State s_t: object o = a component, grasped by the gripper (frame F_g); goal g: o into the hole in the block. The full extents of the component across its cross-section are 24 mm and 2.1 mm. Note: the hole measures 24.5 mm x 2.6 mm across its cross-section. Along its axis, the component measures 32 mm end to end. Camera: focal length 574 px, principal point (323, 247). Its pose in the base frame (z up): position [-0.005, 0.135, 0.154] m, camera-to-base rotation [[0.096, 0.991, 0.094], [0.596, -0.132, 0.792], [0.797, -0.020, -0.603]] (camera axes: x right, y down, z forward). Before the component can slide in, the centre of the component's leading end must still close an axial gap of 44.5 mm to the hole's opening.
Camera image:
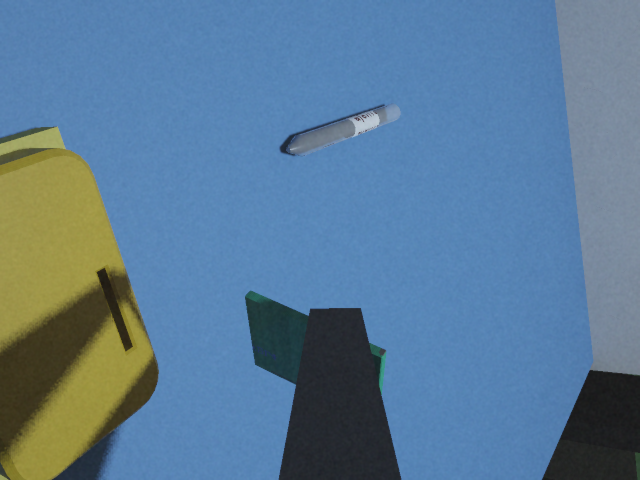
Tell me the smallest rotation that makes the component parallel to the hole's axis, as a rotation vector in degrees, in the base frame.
[8, -16, 0]
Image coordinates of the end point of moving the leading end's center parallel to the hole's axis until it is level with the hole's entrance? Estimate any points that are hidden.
(126, 300)
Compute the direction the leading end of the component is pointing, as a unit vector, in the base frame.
[-0.38, -0.18, -0.91]
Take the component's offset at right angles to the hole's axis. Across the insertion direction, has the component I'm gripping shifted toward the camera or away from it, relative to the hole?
It has shifted away from the camera.
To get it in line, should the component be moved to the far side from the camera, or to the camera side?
To the camera side, 2 mm.
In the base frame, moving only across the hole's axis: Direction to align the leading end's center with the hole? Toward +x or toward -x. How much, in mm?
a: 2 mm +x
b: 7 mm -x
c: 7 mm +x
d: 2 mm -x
a
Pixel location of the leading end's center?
(252, 329)
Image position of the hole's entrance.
(117, 311)
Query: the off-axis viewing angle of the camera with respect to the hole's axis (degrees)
38
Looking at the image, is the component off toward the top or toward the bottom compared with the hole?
It's off toward the top of the image.
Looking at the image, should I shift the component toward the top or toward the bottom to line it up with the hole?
Shift it toward the bottom of the image.
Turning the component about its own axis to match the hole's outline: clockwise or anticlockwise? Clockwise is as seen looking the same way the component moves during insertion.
clockwise
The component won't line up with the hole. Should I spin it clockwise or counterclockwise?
Spin it 12° clockwise.
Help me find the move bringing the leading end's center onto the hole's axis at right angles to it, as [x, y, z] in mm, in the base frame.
[2.3, -3.2, -0.2]
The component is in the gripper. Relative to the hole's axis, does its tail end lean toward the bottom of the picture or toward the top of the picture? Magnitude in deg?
11° down
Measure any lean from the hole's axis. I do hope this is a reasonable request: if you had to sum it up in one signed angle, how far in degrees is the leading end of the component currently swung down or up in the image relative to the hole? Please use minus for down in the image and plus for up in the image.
+11°
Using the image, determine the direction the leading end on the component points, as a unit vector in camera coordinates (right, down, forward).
[-0.87, -0.33, 0.37]
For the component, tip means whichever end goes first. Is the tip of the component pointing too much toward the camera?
Yes
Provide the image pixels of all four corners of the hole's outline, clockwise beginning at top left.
(98, 272), (106, 267), (134, 347), (127, 352)
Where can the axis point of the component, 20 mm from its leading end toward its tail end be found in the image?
(329, 365)
